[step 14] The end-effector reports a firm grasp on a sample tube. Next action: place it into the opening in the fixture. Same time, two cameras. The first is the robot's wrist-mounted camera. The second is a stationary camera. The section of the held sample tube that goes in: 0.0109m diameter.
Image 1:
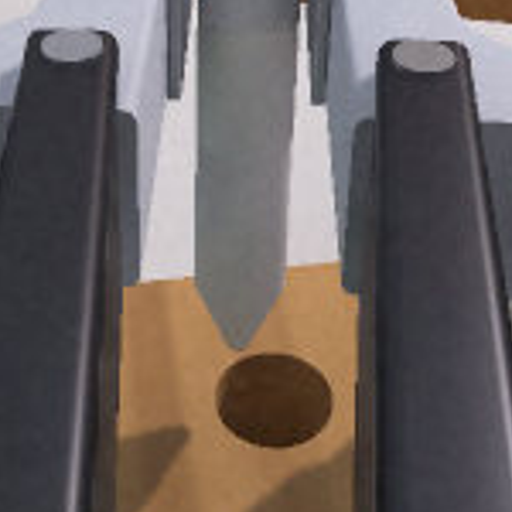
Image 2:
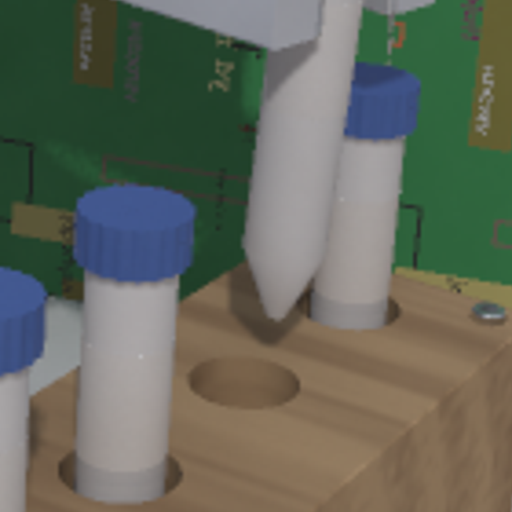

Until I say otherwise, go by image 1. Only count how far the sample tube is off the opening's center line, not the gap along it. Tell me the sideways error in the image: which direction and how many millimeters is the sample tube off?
Left, 4.8 mm
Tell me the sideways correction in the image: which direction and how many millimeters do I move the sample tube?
Right, 4.8 mm
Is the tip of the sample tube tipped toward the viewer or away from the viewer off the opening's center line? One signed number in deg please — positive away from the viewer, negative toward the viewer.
-3
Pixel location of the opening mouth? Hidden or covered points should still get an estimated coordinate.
x=273, y=398
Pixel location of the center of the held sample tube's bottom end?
x=237, y=343
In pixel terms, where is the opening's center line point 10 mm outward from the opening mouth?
x=276, y=339
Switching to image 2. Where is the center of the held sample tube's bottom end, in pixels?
x=275, y=314
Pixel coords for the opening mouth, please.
x=244, y=382
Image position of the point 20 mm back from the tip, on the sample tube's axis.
x=294, y=177
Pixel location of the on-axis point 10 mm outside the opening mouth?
x=249, y=313
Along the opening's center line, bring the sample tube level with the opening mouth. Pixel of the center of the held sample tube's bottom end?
x=270, y=372
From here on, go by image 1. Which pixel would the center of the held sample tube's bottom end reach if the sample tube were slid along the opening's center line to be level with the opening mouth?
x=236, y=393
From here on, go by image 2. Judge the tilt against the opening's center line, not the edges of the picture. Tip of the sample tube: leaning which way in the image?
Left
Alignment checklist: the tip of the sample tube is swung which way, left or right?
left
